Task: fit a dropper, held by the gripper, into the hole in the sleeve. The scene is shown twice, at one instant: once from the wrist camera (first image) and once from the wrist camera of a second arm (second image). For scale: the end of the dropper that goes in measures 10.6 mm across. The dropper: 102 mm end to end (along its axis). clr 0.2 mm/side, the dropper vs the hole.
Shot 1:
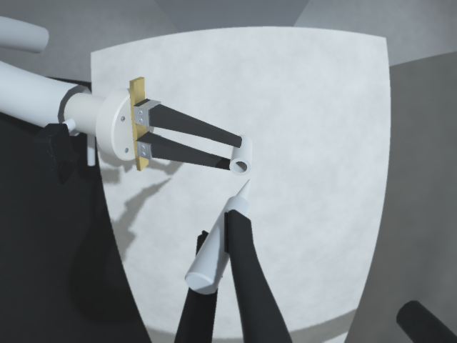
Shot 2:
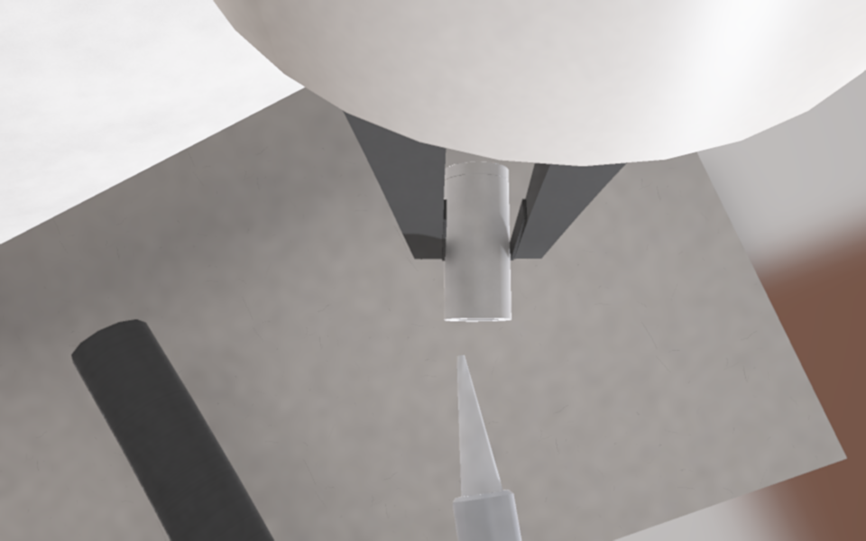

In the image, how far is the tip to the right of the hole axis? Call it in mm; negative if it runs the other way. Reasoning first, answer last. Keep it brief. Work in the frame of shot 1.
Tip at (249, 180), hole at (240, 167)
Gap along the axis ≈ 9.4 mm
Pushed straight in, it lands at (250, 173)
Its miss has a component of 10.3 px to the right
Scale that way ≈ 1.25 px/mm
Offset = 10.3 / 1.25 = 8.2 mm
Answer: +8.2
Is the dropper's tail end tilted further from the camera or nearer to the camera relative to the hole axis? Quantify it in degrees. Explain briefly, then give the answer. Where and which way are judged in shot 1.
If it were straight, the dropper would be seen about 38° from end-on
It's seen about 30° from end-on
Its tail end leans 38 - 30 = 8° nearer to the camera, so its tip points further from the camera
Answer: 8 degrees nearer
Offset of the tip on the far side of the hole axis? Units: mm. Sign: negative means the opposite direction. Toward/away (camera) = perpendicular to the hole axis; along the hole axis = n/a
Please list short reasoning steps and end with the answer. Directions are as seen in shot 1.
Shot 1: tip at (249, 180), hole at (240, 167)
Shot 2: tip at (460, 356), hole at (477, 319)
Let g be the gap along the axis, d the offset away from shot 1's camera, and s the offset to the right in shot 1
s ≈ 8.2 mm
In shot 1 it looks 9.2 mm out along the axis: 0.58 g + 0.82 d - 0.03 s = 9.2
In shot 2 it looks 9.7 mm out along the axis: 1.0 g + 0.05 s = 9.7
Solving: g = 9.3 mm, d = 4.9 mm
Answer: +4.9
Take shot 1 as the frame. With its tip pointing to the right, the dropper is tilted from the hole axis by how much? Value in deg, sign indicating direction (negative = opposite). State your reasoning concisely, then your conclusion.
Tip at (249, 180)
50 mm back along its center line: (231, 218)
If it were straight, that would be at (246, 230)
The difference has a component of 15.8 px to the left
At about 1.64 px/mm, that's 15.8 / 1.64 = 9.6 mm
Its tail end leans asin(9.6 / 50) = 11° that way, so its tip points to the right
Answer: +11
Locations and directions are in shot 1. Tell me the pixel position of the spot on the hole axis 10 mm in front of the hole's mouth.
(239, 174)
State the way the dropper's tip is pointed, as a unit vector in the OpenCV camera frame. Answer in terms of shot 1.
[0.29, -0.44, 0.85]
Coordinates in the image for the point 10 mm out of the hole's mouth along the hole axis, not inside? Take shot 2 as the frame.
(478, 358)
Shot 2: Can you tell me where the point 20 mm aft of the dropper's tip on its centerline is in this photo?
(472, 431)
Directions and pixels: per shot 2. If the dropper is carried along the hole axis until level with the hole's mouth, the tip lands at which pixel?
(460, 321)
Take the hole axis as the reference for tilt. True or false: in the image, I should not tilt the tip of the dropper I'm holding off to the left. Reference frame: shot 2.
True
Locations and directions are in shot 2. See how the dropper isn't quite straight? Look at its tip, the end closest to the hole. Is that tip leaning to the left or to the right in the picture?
Left
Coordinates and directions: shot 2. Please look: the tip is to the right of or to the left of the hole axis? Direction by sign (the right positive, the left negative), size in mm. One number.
-4.6
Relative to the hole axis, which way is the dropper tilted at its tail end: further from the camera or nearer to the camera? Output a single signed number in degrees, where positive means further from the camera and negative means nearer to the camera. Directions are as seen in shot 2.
-12
